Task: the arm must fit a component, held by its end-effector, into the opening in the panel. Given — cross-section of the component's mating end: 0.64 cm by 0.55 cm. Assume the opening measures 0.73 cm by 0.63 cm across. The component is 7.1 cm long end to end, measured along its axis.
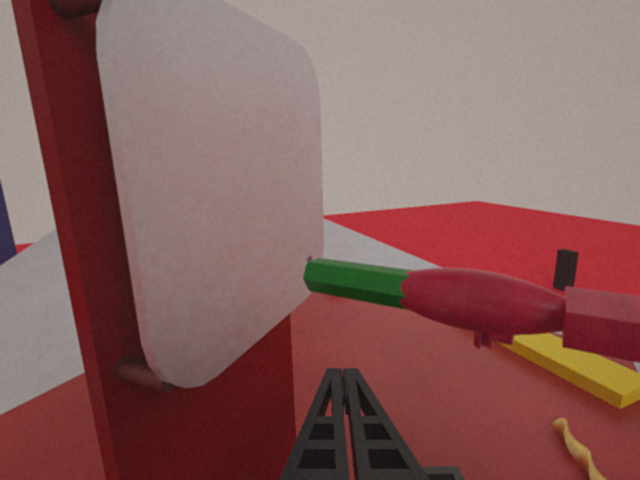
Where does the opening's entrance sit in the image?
(309, 265)
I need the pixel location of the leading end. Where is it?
(311, 273)
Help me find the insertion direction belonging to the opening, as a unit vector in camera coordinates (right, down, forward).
[-0.92, -0.07, 0.39]
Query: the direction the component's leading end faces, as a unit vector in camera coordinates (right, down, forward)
[-0.84, -0.09, 0.53]
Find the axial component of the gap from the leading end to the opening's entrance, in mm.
27
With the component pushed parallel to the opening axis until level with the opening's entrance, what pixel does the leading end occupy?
(196, 260)
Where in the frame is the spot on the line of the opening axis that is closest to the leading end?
(383, 273)
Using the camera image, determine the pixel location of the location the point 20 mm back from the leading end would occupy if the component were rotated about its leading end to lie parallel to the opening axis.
(424, 286)
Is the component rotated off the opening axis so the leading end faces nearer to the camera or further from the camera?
Further
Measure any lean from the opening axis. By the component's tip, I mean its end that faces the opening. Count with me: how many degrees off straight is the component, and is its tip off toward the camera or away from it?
9 degrees, away from the camera.
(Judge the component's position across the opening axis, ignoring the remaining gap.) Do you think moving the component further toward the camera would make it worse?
Yes
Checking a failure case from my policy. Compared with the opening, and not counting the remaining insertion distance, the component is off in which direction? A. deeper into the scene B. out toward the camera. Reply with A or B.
B
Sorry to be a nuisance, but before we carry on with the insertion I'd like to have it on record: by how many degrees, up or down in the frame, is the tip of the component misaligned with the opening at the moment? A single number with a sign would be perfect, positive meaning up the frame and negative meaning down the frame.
+2°
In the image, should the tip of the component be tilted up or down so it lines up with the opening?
down
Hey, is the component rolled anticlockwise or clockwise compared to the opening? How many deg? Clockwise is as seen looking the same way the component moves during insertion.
1° clockwise
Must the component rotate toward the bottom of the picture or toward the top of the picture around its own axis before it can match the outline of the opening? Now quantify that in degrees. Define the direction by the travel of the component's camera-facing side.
1° down
